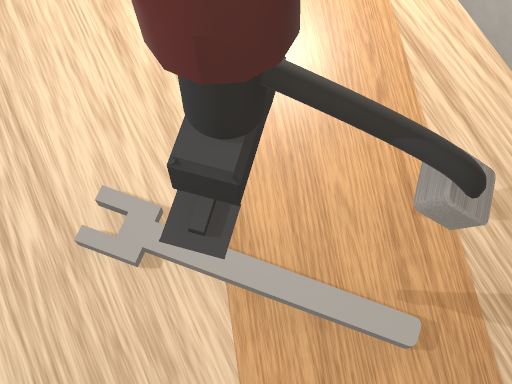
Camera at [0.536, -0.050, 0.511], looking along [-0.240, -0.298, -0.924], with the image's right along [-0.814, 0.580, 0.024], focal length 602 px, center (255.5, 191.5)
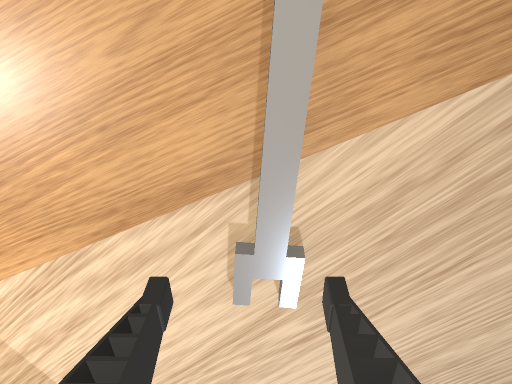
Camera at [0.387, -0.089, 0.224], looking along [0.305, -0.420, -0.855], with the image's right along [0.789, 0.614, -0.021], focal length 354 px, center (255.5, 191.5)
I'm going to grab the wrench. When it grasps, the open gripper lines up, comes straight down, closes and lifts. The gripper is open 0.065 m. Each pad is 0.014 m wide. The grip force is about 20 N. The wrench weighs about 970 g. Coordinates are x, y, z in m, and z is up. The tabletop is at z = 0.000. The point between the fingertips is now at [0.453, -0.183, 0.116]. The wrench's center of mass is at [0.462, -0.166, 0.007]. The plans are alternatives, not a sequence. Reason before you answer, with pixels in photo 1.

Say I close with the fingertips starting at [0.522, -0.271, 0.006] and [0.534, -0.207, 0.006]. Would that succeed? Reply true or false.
Open fingertips: [111, 211] and [136, 276]
Their height above the table: 0.006 m
Way in: a finger hits the wrench at [117, 203].
Answer: false

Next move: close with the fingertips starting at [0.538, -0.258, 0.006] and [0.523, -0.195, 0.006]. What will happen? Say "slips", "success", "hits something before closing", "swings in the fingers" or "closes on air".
Open fingertips: [101, 232] and [155, 280]
Their height above the table: 0.006 m
Way in: a finger hits the wrench at [87, 230].
Answer: hits something before closing

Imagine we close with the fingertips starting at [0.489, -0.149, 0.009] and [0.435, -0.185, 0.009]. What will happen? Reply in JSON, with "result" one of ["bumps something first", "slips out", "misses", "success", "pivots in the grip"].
Open fingertips: [217, 300] and [246, 232]
Their height above the table: 0.009 m
Way in: clear.
The fingers overlap it by 0.006 m from their tips.
Width at the pads: 0.024 m
Once gripped, the pads press on it head-on.
Weight: about 970 g
Center of mass: [233, 267], 0.001 m horizontally from the middle of where it's gripped
The pads can hold that.
Answer: {"result": "success"}

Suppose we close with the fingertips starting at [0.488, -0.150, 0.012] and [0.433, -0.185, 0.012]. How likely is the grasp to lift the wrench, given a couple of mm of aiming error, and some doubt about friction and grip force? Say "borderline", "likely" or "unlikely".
Open fingertips: [218, 298] and [248, 230]
Their height above the table: 0.012 m
Way in: clear.
The fingers overlap it by 0.003 m from their tips.
Width at the pads: 0.024 m
Once gripped, the pads press on it head-on.
Weight: about 970 g
Center of mass: [233, 267], 0.001 m horizontally from the middle of where it's gripped
The pads can hold that.
Answer: likely
